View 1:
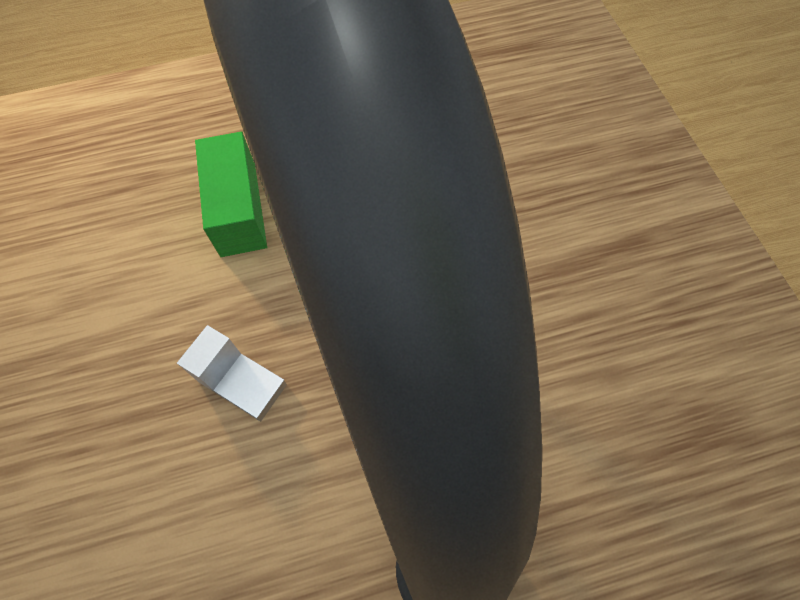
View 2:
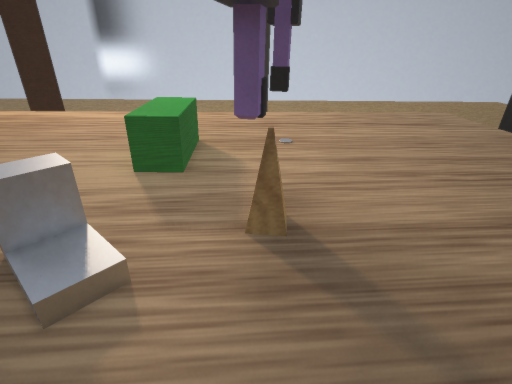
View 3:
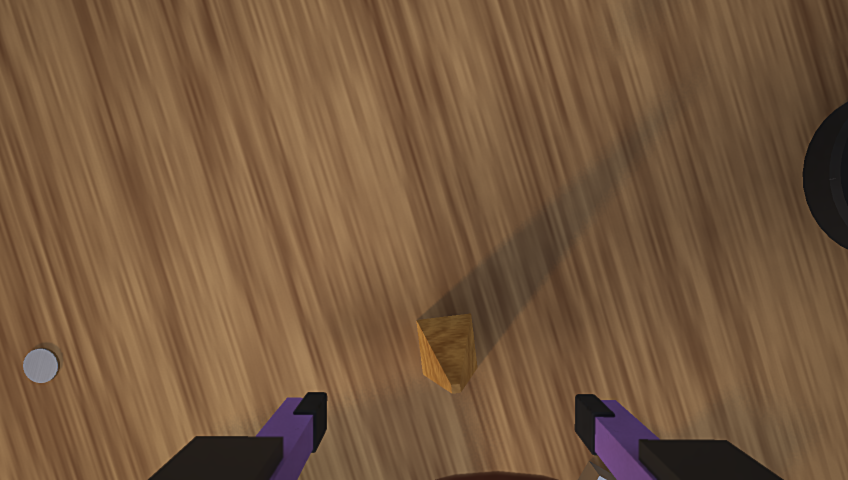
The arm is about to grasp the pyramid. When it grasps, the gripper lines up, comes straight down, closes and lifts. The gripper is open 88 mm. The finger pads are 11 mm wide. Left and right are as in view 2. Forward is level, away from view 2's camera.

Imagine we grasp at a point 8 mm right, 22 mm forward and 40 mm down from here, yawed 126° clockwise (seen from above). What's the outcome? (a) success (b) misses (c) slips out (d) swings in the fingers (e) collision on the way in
b
